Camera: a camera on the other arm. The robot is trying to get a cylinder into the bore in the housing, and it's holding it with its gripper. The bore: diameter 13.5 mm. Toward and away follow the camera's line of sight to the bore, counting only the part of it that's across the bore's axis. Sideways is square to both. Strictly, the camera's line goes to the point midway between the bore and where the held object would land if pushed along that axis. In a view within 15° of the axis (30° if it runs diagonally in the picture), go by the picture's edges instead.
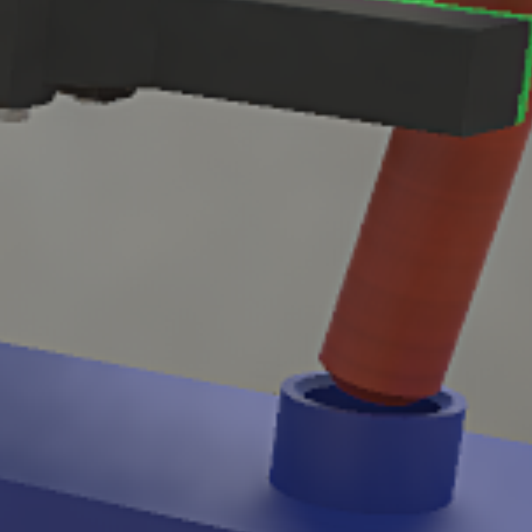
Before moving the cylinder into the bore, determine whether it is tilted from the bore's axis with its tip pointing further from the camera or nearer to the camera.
further
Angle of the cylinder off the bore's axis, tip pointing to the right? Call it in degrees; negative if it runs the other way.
-9
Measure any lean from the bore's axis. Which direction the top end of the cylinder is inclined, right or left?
It is inclined to the right.
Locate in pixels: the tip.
(374, 388)
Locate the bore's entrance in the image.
(373, 393)
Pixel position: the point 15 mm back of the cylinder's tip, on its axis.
(419, 254)
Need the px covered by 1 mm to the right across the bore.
10.3
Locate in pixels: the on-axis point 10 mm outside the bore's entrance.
(386, 300)
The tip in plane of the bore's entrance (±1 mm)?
yes
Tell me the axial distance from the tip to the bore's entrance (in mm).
0.9
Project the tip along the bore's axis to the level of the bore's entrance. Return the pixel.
(372, 396)
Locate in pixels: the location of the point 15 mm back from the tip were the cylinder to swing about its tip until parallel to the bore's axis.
(394, 246)
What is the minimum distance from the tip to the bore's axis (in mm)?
1.2
